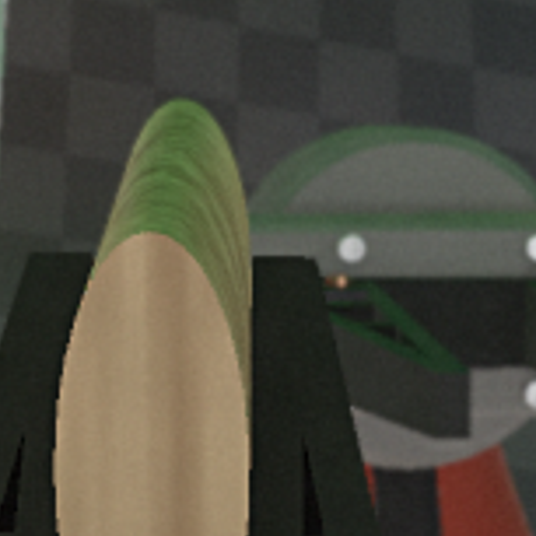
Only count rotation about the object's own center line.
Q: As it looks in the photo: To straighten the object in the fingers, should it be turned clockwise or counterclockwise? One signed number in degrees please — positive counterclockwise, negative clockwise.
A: -0.7

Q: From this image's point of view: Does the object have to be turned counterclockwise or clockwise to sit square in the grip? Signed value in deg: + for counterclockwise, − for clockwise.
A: -0.7
